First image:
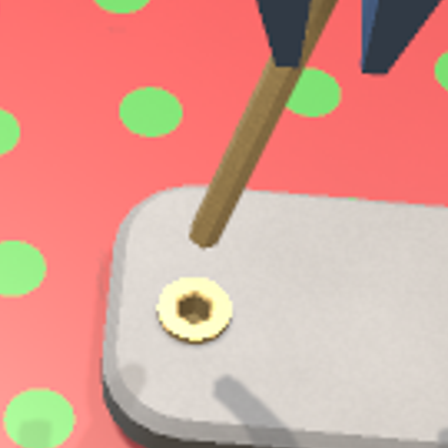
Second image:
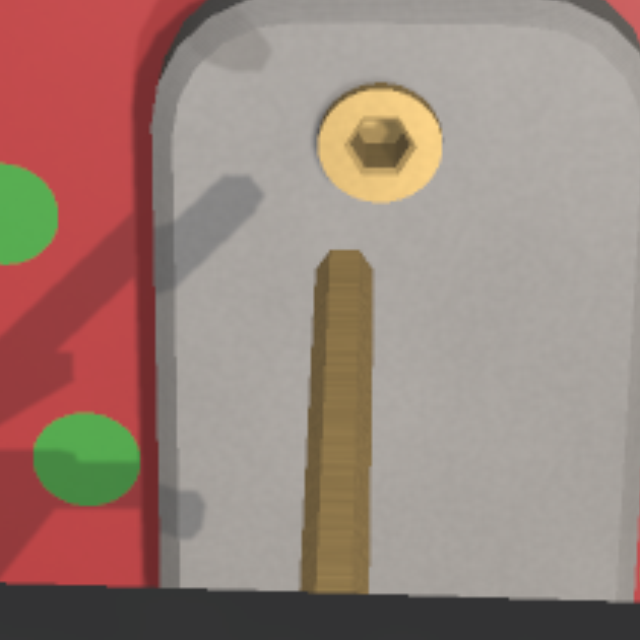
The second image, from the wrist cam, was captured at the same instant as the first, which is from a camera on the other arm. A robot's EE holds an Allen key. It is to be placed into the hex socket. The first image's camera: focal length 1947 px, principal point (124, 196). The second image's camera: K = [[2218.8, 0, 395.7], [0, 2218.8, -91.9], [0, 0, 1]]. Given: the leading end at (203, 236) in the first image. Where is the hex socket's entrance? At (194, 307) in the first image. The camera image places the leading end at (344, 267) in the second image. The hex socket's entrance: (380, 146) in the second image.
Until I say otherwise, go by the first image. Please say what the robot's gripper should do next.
Swing the Allen key's rear end 12° left, pivoting on its leading end. Move the Allen key 2.4 mm farther from the camera. Then guide it straight in.
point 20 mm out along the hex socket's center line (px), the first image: (204, 218)
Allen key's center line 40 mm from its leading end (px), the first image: (302, 29)
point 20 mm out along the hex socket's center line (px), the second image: (380, 271)
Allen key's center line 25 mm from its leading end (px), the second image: (335, 542)
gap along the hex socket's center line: 19.5 mm
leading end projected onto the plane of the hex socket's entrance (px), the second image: (348, 146)
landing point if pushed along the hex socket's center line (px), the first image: (193, 323)
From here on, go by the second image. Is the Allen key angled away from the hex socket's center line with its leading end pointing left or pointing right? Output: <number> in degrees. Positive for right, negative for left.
0
